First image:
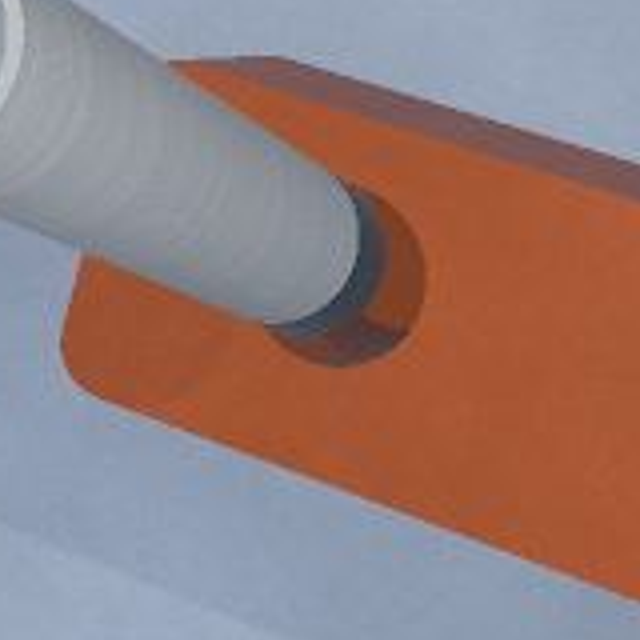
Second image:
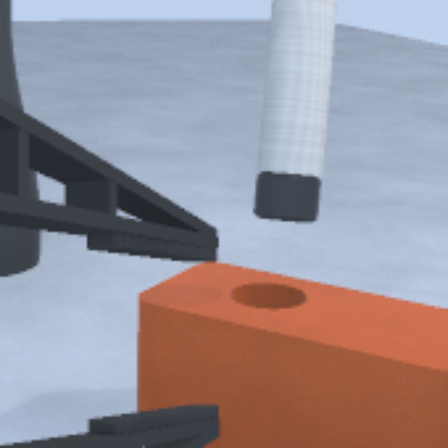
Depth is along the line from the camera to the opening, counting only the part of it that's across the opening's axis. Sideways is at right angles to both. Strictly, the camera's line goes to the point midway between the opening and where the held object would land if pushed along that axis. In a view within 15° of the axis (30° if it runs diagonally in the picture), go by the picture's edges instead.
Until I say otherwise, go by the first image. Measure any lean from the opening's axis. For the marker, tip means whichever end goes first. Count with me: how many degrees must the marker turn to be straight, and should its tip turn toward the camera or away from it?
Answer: 5 degrees, toward the camera.

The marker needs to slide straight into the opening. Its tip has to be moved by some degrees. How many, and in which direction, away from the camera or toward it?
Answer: 5 degrees, toward the camera.

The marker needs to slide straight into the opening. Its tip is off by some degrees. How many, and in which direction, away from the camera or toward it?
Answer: 5 degrees, away from the camera.

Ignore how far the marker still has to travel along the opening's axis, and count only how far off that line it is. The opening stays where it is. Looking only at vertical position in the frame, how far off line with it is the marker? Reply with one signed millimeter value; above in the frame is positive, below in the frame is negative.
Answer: +2.4 mm

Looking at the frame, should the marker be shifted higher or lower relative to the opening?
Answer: Lower

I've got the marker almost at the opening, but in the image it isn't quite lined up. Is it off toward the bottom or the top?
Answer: top

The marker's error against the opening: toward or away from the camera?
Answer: Toward

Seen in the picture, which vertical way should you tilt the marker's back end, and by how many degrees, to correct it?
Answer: Down, 12°
